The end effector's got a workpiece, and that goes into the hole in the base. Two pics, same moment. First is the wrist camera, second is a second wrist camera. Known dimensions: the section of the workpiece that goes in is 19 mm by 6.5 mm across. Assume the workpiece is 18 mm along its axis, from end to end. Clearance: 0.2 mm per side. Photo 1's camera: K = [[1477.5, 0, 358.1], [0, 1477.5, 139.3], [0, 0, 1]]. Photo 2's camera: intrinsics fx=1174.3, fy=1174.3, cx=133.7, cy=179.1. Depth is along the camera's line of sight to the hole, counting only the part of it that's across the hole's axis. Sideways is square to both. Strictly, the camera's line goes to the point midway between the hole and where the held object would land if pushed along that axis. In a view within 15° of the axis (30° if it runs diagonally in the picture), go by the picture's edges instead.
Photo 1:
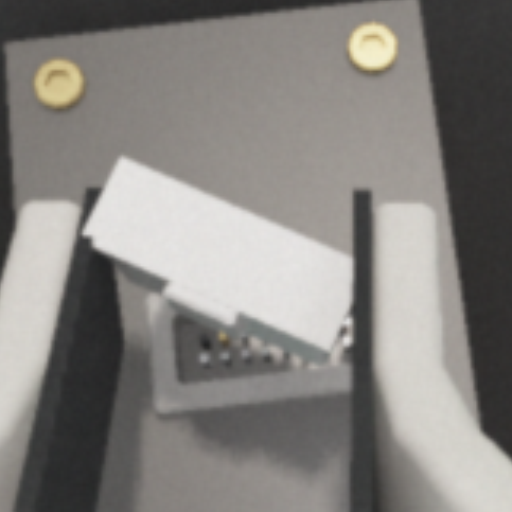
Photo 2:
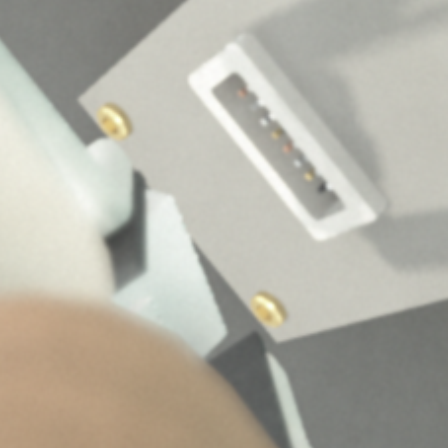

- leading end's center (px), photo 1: (239, 289)
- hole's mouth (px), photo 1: (273, 337)
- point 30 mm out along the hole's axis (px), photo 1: (255, 279)
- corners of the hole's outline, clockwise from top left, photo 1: (170, 314), (368, 290), (377, 360), (177, 385)
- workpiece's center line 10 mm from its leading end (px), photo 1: (231, 269)
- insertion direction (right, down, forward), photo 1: [-0.01, 0.28, 0.96]
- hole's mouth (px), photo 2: (276, 148)
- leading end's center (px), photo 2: (180, 260)
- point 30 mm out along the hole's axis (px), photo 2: (90, 321)
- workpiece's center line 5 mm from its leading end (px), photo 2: (149, 289)
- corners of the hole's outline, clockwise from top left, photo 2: (207, 89), (236, 69), (348, 208), (315, 222)
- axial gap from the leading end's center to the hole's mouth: 17.1 mm
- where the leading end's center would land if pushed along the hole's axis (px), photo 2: (280, 166)
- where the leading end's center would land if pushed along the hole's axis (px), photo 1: (251, 321)
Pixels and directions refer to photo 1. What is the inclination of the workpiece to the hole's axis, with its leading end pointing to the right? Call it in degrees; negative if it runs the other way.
0
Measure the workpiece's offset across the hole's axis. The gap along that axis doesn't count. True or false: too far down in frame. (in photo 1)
False
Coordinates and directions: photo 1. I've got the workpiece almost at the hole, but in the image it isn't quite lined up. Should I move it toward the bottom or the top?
bottom
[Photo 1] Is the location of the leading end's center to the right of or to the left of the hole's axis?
left
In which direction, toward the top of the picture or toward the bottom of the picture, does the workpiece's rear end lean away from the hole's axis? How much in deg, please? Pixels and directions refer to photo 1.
1 degree down
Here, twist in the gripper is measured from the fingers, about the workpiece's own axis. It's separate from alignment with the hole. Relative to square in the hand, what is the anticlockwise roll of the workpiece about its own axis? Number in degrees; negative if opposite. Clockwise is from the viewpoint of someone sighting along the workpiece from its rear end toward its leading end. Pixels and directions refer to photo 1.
-24
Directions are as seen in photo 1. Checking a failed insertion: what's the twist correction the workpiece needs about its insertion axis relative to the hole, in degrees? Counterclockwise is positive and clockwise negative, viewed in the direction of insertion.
31°
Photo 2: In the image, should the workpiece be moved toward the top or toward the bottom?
Top
